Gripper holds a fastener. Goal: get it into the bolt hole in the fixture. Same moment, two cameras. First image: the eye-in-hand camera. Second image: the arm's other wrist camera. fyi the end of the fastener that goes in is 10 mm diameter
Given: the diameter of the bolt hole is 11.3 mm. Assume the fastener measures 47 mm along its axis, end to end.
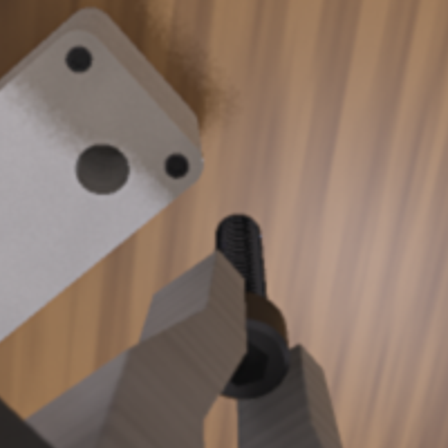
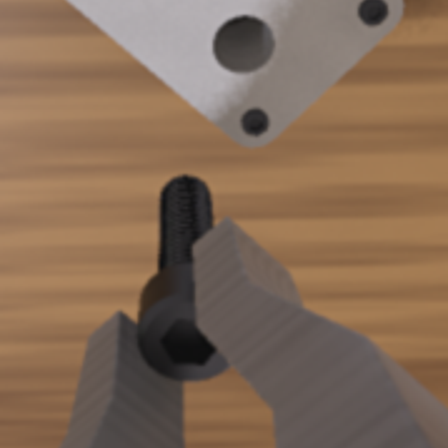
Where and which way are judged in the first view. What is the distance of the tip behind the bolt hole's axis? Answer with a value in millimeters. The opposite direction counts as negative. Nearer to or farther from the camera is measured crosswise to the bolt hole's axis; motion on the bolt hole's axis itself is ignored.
+14

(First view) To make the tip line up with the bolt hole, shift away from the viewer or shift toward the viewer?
Toward

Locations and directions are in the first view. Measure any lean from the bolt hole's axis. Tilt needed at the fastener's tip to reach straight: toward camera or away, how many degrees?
Away, 2°

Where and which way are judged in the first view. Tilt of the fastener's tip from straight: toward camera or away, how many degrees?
Toward, 2°

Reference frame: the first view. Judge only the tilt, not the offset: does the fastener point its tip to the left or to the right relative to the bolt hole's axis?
Right

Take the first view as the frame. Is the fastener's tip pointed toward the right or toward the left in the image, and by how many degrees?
Toward the right, 4°
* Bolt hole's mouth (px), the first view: [102, 169]
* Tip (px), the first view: [238, 233]
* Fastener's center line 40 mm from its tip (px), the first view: [241, 338]
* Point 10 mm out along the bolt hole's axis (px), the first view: [99, 186]
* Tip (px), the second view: [185, 196]
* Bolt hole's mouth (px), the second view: [243, 45]
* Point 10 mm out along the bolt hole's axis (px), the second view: [250, 65]
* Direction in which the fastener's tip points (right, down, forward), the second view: [0.00, -0.38, 0.92]
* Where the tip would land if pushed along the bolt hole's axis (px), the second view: [184, 189]
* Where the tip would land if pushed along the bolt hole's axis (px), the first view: [236, 227]

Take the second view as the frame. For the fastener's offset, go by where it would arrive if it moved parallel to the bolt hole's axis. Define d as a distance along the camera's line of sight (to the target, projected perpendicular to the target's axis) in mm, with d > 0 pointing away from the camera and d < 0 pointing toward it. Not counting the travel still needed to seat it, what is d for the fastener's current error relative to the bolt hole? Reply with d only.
27

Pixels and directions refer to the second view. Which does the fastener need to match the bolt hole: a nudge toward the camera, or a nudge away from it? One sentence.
It needs a nudge toward the camera.
